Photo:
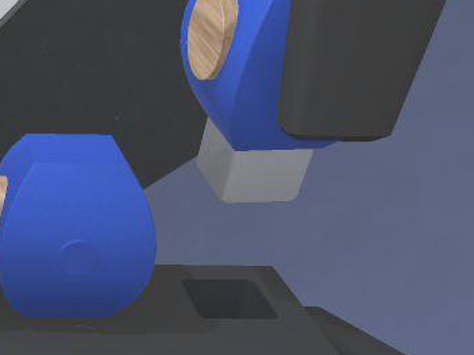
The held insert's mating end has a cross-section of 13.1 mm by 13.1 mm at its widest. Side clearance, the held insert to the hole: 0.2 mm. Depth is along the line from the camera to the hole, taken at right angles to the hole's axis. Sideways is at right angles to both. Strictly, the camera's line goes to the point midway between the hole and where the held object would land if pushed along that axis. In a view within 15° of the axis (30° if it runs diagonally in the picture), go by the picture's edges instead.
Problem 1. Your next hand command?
Swing the held insert's rear end 4° left and 9° to the far side, pivoting on its leading end. Twist it 6° clockwise, as seen from its rear end. Shift the held insert 1.6 mm right and 5.3 mm to the near side. Then push it straight in.
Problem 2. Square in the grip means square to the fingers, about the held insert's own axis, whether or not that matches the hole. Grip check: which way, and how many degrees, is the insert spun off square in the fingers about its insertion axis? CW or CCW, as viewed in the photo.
CCW 6°
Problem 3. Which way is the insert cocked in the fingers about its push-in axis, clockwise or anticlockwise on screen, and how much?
anticlockwise, 6°
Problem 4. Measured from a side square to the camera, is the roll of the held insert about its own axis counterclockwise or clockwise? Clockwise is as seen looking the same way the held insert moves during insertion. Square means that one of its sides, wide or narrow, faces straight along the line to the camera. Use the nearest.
counterclockwise
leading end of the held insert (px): (243, 181)
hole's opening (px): (227, 298)
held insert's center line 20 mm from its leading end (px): (278, 69)
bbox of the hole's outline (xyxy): [179, 278, 280, 319]
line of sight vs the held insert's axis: 61°
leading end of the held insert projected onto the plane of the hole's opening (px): (221, 282)
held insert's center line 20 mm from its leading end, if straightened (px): (269, 62)
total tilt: 10°
